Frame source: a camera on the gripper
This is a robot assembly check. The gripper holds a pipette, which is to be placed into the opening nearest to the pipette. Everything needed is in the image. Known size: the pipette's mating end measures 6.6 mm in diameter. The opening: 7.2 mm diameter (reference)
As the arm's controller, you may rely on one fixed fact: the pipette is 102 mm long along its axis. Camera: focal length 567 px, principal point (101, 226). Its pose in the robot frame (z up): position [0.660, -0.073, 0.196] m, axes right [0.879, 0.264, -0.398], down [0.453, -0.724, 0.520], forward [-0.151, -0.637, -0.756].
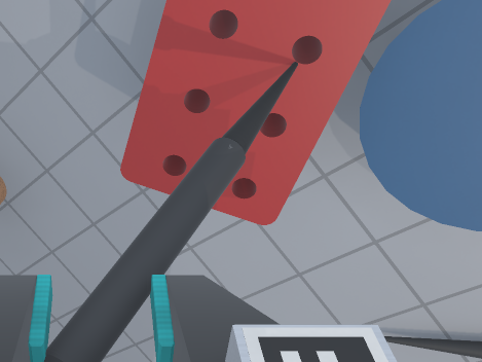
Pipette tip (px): (295, 64)
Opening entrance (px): (307, 50)
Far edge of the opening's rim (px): (307, 64)
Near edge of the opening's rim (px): (306, 35)
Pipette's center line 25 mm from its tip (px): (256, 115)
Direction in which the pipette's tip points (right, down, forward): [0.55, -0.63, 0.55]
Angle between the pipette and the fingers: 35 deg
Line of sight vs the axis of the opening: 19 deg
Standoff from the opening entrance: 0 mm
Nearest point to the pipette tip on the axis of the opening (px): (307, 50)
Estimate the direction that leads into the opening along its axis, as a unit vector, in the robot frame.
[-0.15, -0.01, -0.99]
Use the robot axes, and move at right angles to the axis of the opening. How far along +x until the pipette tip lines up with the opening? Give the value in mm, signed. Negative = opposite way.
1
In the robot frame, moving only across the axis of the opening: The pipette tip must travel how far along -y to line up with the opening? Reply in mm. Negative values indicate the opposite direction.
-4
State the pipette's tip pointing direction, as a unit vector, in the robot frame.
[0.11, 0.25, -0.96]
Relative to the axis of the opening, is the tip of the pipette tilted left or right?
Right
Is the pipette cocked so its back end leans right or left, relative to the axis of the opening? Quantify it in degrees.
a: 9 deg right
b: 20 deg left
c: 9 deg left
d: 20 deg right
b
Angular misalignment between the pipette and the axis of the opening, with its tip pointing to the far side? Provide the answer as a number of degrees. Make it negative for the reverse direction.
-6
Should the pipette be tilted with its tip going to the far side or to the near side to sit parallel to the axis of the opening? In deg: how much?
6 deg to the far side
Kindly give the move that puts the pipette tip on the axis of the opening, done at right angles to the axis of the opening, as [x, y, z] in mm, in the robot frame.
[0.9, 4.0, -0.2]
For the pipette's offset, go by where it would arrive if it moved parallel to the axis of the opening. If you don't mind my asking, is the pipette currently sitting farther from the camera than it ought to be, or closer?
farther
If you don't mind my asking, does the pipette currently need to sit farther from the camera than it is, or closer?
closer
